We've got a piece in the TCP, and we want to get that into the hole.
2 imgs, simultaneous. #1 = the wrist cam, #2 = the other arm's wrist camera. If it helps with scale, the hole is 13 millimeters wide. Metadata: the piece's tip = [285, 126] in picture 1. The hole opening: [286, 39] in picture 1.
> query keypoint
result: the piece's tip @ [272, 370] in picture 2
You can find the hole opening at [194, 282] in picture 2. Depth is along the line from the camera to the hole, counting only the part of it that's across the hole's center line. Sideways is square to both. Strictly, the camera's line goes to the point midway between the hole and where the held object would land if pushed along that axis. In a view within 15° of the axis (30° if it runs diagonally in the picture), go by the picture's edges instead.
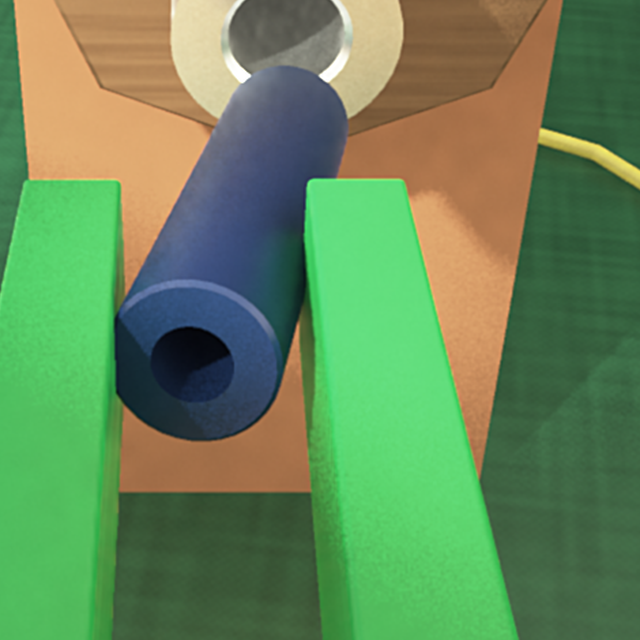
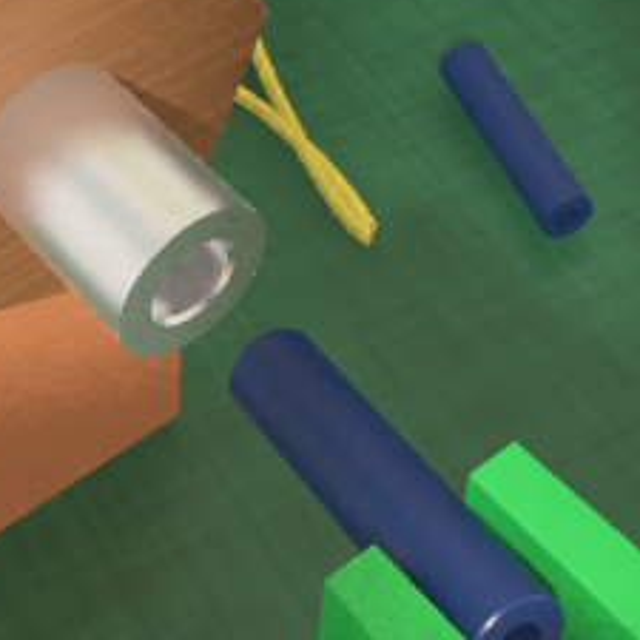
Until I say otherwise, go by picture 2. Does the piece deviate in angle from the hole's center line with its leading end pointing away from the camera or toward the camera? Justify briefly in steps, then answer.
If it were straight, the piece would be seen about 65° from end-on
It's seen about 47° from end-on
Its back end leans 65 - 47 = 18° toward the camera, so its leading end points away from the camera
Answer: away
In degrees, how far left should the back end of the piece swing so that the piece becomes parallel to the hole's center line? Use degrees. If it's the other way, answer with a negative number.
-2
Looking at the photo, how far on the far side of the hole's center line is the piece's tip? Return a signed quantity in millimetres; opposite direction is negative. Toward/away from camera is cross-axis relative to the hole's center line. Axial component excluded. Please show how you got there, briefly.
Picture 2: leading end at [272, 370], hole at [194, 282]
Picture 1: leading end at [285, 126], hole at [286, 39]
Let g be the gap along the axis, d the offset away from picture 2's camera, and s the offset to the right in picture 2
s ≈ -0.8 mm
In picture 2 it looks 15.1 mm out along the axis: 0.88 g + 0.48 d = 15.1
In picture 1 it looks 8.7 mm out along the axis: 0.51 g + 0.81 d - 0.3 s = 8.7
Solving: g = 17.5 mm, d = -0.5 mm
Answer: -0.5
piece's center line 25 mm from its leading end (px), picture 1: [250, 216]
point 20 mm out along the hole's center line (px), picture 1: [295, 140]
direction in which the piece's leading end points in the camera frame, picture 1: [0.18, -0.41, 0.89]
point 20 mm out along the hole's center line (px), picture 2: [290, 379]
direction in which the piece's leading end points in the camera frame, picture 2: [-0.43, -0.38, 0.82]
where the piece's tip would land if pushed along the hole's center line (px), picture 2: [188, 285]
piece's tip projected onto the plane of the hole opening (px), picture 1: [278, 39]
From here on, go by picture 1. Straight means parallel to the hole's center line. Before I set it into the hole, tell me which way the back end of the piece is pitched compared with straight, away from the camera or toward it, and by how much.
Toward the camera by 16°
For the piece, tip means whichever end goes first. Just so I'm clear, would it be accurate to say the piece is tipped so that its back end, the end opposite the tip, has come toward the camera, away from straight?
Yes
